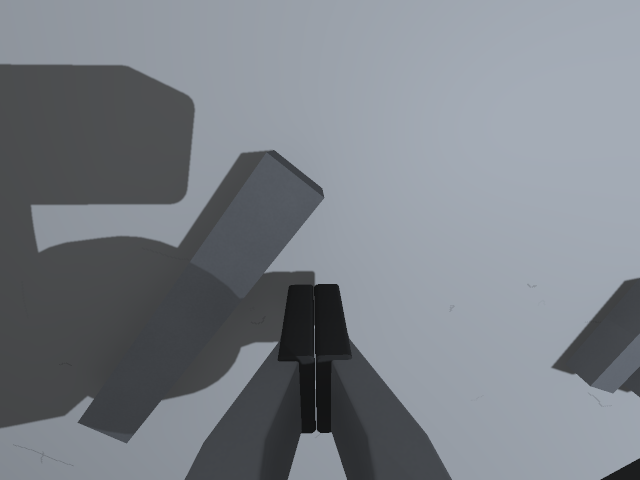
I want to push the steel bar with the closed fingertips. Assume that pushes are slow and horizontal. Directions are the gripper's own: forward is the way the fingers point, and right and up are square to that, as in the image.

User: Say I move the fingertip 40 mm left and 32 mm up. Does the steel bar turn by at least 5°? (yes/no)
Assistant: yes
